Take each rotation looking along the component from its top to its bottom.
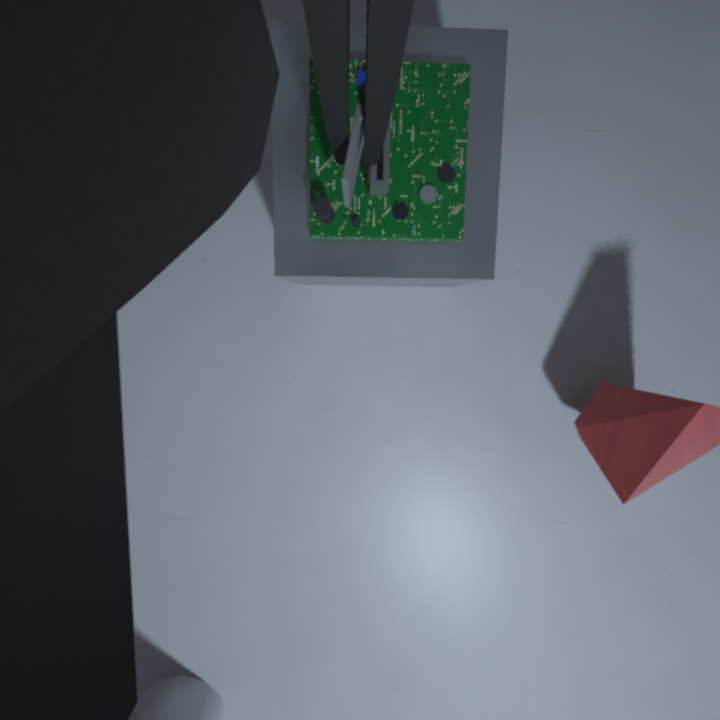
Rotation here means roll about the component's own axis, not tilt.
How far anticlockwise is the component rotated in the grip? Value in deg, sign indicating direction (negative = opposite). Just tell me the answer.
-12
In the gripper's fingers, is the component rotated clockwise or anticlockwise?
clockwise
